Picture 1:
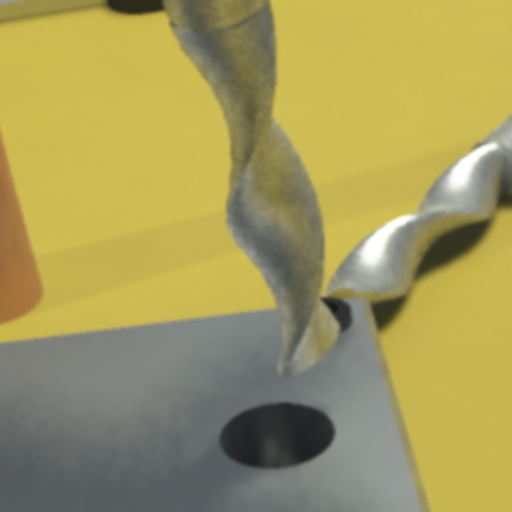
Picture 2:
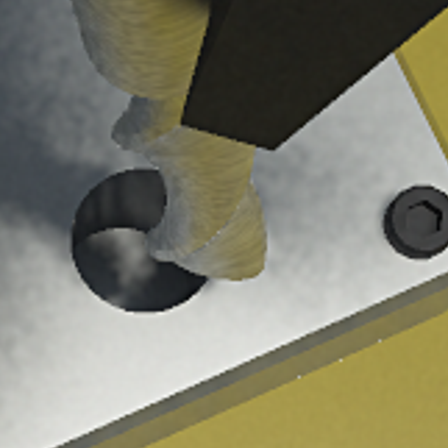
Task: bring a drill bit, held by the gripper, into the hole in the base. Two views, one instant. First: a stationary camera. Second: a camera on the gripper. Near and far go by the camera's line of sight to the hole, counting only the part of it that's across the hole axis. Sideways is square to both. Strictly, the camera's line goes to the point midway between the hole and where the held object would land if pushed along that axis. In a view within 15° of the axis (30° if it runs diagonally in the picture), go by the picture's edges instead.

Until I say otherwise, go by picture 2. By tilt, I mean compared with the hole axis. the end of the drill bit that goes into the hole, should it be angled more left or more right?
left

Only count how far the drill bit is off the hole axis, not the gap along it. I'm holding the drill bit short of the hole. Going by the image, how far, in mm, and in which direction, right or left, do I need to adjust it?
4.7 mm, left

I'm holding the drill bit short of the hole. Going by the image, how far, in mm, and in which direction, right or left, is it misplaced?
4.7 mm, right

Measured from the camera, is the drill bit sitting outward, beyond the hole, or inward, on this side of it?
Inward

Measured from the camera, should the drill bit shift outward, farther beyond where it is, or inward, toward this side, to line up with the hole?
Outward

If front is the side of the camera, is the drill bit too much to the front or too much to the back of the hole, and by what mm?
Too much to the front, 0.9 mm.
